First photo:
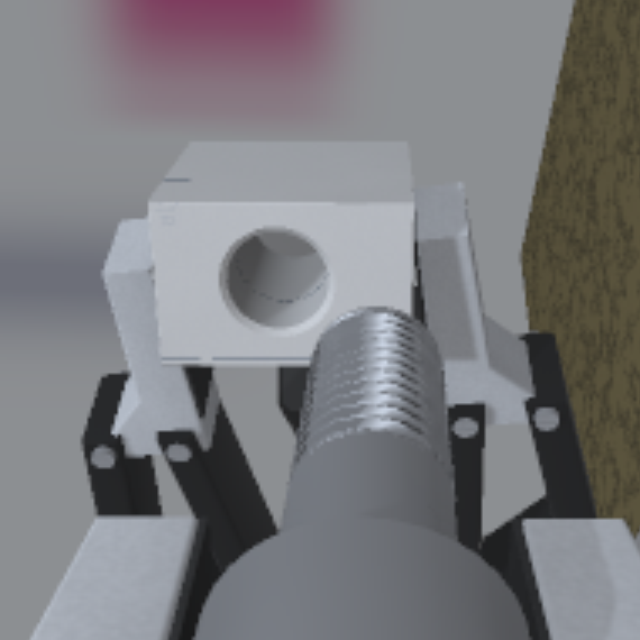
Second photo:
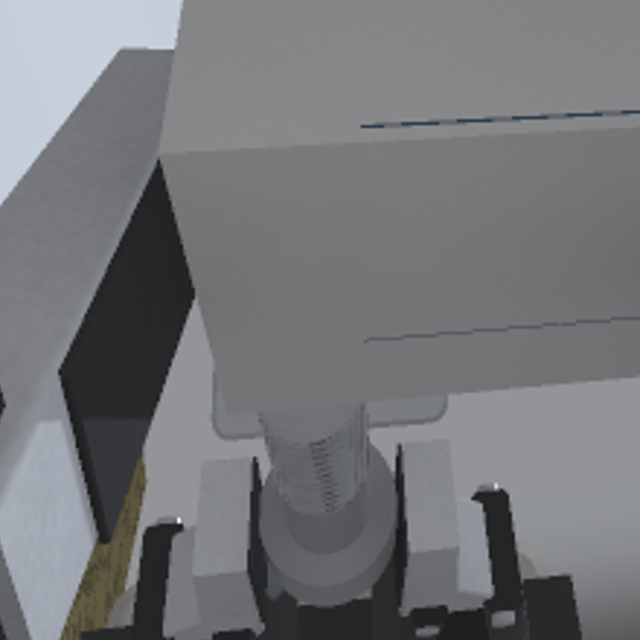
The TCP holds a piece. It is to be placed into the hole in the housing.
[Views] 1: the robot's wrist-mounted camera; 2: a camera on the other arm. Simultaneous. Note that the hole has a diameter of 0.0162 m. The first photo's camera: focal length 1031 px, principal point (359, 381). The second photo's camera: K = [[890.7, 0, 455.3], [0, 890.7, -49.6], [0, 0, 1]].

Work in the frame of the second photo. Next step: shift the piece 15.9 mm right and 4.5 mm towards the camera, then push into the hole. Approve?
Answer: Yes. It's already straight, so go ahead.
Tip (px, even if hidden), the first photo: (376, 365)
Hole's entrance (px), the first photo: (277, 283)
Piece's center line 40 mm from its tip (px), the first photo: (367, 563)
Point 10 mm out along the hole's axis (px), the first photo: (271, 306)
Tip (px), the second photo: (309, 383)
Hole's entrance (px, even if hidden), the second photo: (438, 258)
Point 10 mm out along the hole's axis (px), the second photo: (434, 302)
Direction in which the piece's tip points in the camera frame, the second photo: [0.05, -0.74, -0.67]
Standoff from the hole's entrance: 41.0 mm
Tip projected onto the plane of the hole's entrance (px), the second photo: (293, 226)
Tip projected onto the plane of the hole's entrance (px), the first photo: (377, 253)
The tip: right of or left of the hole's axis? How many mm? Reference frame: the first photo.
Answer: Right, 14.9 mm
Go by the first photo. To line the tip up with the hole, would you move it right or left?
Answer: Left
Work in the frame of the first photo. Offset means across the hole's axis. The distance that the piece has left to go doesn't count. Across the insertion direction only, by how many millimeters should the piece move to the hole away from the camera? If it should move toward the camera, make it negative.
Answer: +7.1 mm
